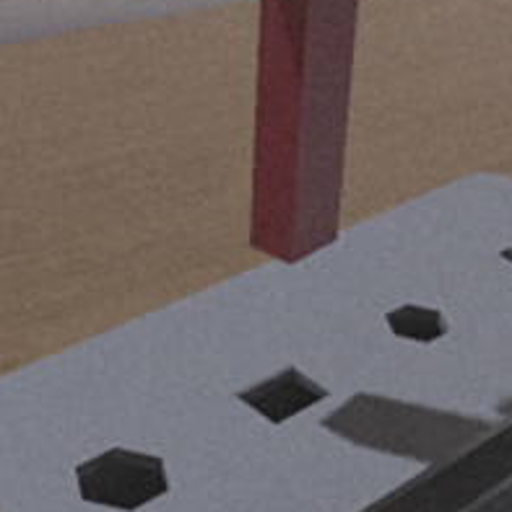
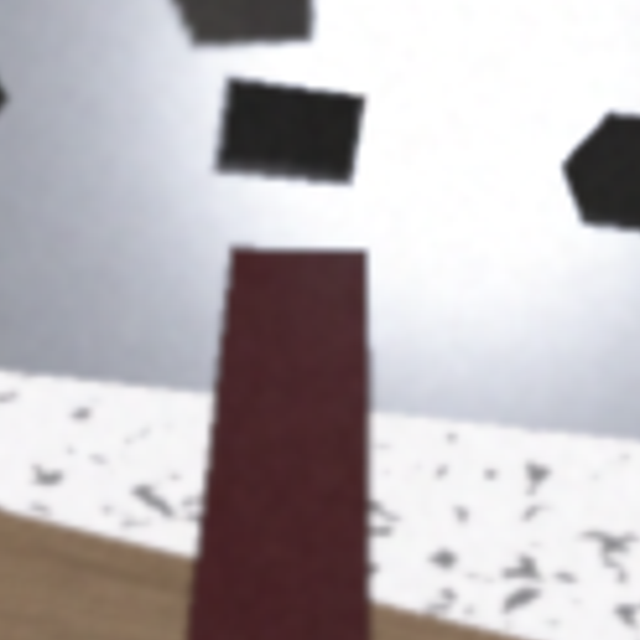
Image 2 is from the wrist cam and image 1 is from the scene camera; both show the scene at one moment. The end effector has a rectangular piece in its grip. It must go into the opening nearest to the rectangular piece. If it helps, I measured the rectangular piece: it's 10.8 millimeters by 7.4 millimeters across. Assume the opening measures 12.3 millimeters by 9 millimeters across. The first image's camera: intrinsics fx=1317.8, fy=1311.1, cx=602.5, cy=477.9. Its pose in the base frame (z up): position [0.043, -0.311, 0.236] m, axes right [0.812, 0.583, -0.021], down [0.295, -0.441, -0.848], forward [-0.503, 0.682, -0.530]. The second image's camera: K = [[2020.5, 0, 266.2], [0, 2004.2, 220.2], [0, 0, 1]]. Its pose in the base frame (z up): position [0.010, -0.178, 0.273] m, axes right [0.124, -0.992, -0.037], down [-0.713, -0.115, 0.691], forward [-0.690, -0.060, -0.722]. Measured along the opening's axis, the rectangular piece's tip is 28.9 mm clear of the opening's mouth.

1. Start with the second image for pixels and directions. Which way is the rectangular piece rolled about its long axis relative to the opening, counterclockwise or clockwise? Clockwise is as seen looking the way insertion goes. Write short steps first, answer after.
Across its tip, its midline runs from (230, 287) to (368, 289)
Matched to the opening, that would run from (230, 279) to (368, 297)
So it's rolled about 7° counterclockwise
=> Counterclockwise
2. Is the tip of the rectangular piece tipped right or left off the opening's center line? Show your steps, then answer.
Tip at (299, 288)
30 mm back along its center line: (286, 526)
If it were straight, that would be at (306, 514)
The difference has a component of 19.6 px left
At about 15.48 px/mm, that's 19.6 / 15.48 = 1.3 mm
Its tail end leans asin(1.3 / 30) = 2° that way, so its tip points right
=> Right
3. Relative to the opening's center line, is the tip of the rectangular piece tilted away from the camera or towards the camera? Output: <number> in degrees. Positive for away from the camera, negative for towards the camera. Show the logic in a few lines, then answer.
If it were straight, the rectangular piece would be seen about 29° from end-on
It's seen about 31° from end-on
Its tail end leans 31 - 29 = 2° away from the camera, so its tip points towards the camera
=> -2
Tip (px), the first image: (293, 242)
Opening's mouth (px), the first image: (285, 392)
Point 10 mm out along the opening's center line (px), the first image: (288, 343)
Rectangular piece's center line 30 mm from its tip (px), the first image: (307, 46)
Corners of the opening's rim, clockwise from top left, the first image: (236, 394), (293, 364), (332, 391), (276, 422)
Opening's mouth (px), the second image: (290, 132)
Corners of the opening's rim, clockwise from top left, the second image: (229, 79), (365, 96), (350, 184), (217, 168)
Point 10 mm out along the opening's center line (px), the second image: (292, 181)
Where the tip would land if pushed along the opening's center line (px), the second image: (294, 133)
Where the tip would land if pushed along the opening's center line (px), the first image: (283, 393)
